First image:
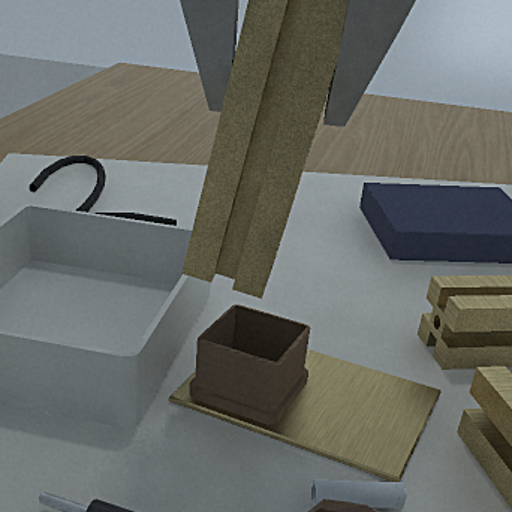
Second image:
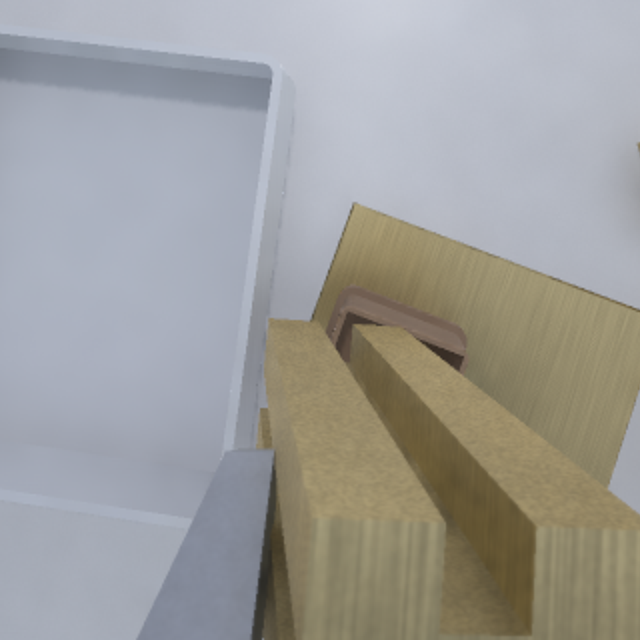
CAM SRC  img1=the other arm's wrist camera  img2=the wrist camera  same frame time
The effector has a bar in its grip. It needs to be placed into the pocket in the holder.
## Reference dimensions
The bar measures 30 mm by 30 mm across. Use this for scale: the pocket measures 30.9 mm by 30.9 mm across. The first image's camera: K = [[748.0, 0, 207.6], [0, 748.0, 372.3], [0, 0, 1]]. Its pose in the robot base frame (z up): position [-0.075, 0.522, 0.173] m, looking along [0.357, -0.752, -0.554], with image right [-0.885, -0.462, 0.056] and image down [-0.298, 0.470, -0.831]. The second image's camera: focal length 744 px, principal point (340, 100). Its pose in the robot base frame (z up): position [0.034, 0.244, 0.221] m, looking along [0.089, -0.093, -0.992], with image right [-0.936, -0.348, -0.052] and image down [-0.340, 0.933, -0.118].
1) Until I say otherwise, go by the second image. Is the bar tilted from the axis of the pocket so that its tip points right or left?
Left
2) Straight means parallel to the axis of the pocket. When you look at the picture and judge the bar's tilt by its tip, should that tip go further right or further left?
The tip should go further right.
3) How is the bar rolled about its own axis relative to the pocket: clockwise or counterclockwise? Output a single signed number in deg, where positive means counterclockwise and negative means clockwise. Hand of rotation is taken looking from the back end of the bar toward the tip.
15.4
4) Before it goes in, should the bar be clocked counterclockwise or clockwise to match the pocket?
clockwise
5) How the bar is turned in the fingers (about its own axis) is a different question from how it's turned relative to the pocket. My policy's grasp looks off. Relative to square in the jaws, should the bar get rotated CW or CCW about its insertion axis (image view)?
CCW
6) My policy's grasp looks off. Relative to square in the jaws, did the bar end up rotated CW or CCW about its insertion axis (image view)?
CW
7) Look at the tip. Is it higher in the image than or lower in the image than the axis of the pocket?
Higher
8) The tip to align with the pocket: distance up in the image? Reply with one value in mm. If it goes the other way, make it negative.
-6
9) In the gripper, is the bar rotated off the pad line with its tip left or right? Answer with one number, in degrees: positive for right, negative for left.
-8.6
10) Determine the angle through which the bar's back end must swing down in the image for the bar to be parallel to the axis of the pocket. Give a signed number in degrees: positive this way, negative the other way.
1.1
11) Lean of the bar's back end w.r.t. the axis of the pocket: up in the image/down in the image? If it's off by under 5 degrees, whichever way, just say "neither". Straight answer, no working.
neither
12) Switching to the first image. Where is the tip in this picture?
(229, 269)
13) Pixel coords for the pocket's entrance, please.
(255, 332)
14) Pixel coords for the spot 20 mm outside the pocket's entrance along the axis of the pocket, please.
(260, 285)
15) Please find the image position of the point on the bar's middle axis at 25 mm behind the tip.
(246, 207)
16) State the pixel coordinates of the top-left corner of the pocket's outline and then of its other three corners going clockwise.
(200, 338), (236, 305), (307, 326), (276, 362)
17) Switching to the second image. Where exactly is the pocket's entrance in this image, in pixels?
(384, 393)
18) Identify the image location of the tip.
(329, 392)
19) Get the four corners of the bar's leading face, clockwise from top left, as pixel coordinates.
(268, 318), (401, 327), (391, 467), (254, 461)
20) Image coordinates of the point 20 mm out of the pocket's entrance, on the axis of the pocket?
(385, 418)
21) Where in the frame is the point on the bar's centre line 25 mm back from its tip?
(345, 426)
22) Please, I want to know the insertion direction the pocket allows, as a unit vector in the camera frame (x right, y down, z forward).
[0.05, 0.12, 0.99]
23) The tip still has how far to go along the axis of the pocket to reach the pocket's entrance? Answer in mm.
22 mm
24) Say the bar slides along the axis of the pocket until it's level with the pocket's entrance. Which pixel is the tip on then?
(335, 368)
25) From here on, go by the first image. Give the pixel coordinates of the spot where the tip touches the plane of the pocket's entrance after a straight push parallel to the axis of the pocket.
(225, 321)
